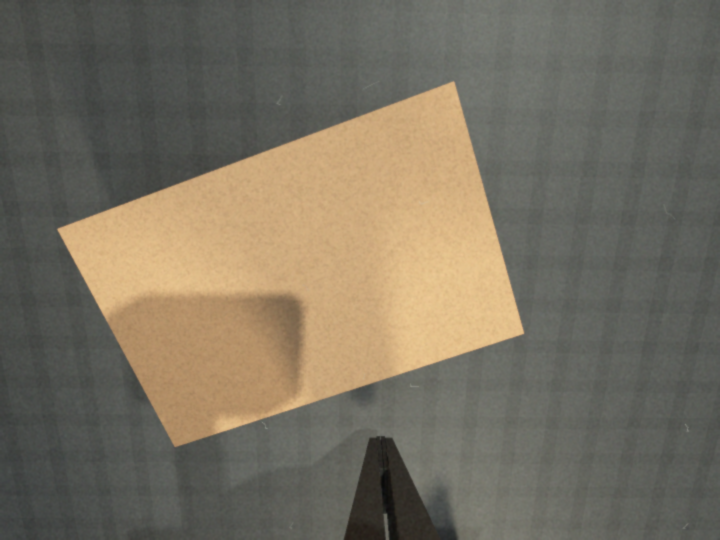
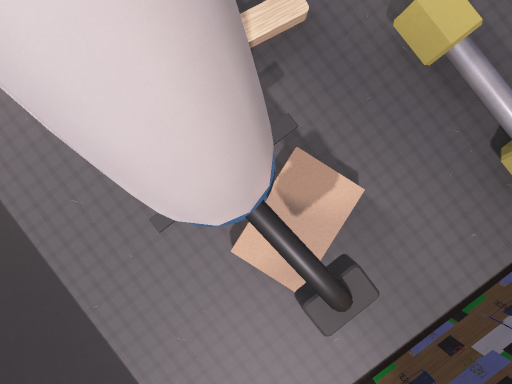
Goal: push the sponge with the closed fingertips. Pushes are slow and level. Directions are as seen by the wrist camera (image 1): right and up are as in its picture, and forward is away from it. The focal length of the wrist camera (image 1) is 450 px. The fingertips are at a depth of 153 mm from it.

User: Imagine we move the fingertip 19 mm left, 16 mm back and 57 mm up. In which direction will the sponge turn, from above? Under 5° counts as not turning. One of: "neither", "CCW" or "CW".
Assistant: neither
